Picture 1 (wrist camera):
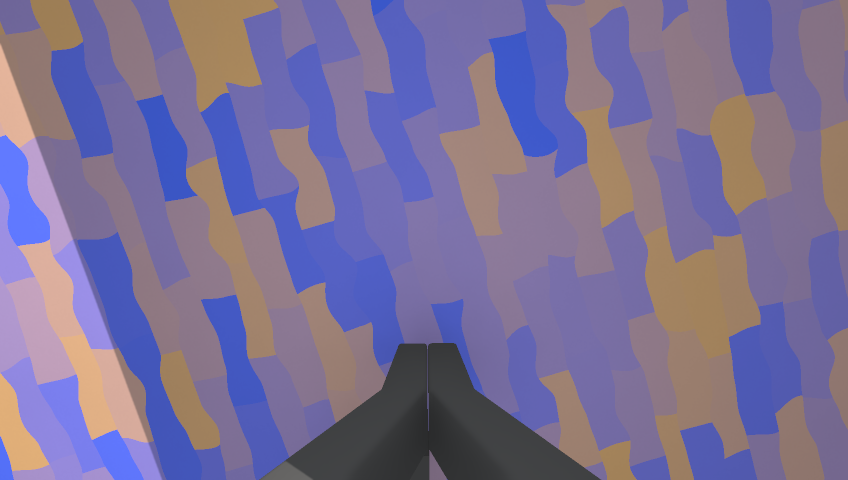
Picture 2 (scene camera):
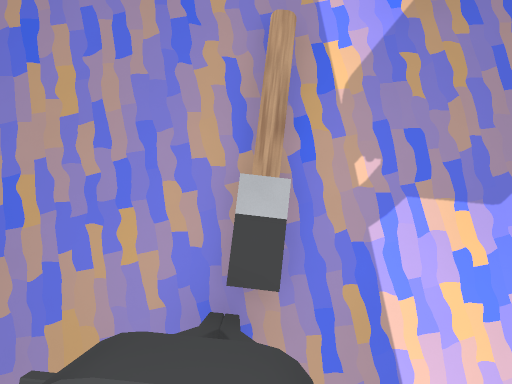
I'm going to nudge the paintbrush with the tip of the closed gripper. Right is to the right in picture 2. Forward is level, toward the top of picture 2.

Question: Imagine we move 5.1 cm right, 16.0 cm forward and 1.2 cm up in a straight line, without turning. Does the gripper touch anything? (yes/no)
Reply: yes
